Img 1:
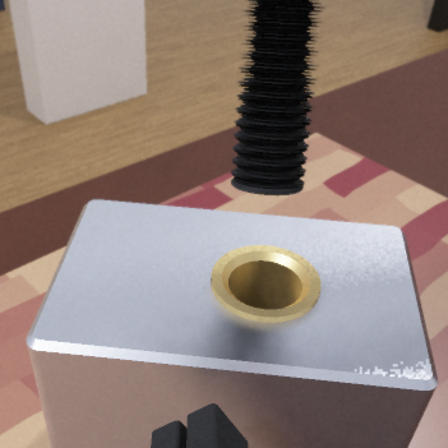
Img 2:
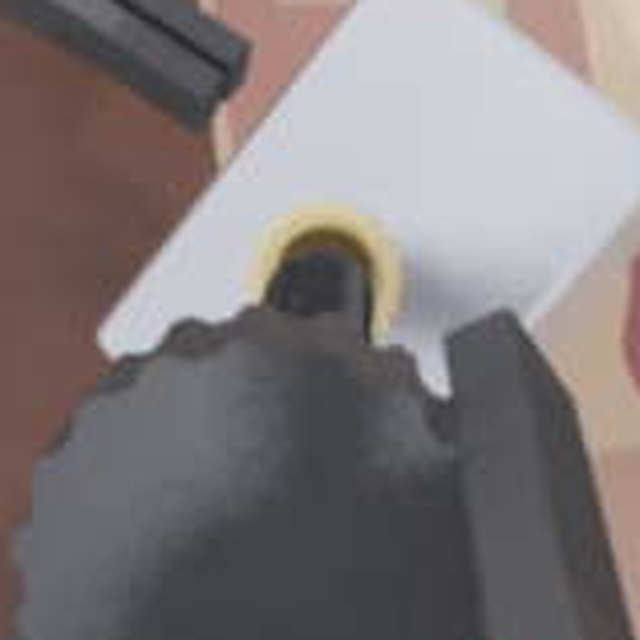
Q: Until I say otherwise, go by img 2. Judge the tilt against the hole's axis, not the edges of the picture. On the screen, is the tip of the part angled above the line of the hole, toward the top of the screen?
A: Yes
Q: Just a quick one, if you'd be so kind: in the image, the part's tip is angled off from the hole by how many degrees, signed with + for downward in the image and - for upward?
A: -13.2°
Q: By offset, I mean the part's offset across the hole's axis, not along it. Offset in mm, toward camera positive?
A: 7.6 mm
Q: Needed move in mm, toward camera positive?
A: -7.6 mm
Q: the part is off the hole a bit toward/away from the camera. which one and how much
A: toward, 7.6 mm
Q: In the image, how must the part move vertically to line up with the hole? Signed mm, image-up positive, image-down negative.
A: +4.1 mm
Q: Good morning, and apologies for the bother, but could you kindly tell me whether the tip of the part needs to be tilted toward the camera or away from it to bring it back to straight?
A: Toward
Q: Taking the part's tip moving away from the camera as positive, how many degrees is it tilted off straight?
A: 14.3°
